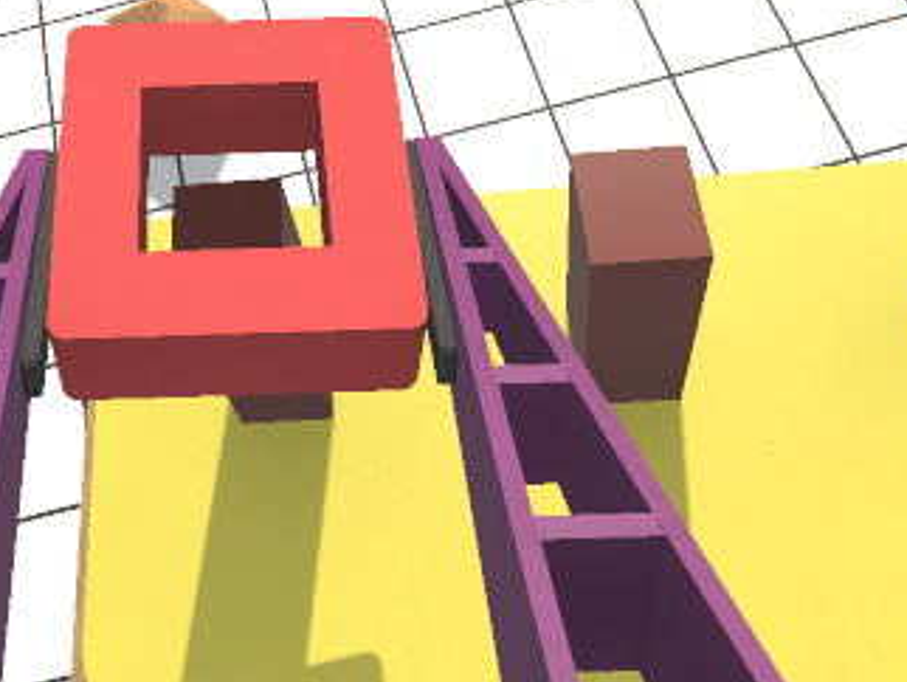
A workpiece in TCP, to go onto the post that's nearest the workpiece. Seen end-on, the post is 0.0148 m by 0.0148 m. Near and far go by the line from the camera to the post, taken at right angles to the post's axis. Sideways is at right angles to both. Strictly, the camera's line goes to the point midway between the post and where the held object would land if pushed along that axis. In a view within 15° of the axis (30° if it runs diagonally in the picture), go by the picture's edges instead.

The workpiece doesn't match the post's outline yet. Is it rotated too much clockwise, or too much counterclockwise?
It's rotated too much counterclockwise.
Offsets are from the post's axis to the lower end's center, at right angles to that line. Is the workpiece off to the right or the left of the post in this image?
The right
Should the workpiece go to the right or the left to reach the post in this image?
The left
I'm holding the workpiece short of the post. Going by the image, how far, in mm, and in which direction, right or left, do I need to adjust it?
1.1 mm, left
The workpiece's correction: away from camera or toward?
Away from the camera.
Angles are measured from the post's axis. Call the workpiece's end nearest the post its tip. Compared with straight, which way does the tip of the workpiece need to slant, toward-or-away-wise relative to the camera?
Away from the camera
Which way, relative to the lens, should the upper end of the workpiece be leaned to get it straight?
Toward the lens
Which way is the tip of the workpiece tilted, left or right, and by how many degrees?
Left, 10 degrees
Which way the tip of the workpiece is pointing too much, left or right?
It points too much to the left.
